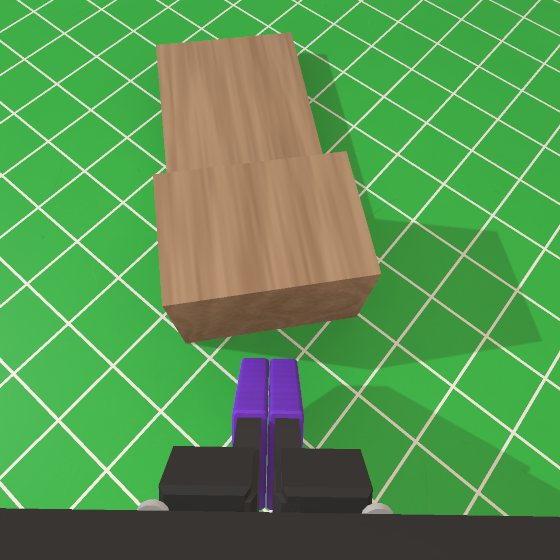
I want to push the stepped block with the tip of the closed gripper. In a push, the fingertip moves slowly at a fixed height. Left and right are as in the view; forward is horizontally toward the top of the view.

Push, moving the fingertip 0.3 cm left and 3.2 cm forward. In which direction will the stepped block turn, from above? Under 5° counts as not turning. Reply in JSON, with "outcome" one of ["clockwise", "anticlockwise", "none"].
{"outcome": "none"}

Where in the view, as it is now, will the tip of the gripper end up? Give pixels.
[261, 294]

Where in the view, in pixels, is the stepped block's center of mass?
[252, 198]

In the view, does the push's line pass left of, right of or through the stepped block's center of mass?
Through it
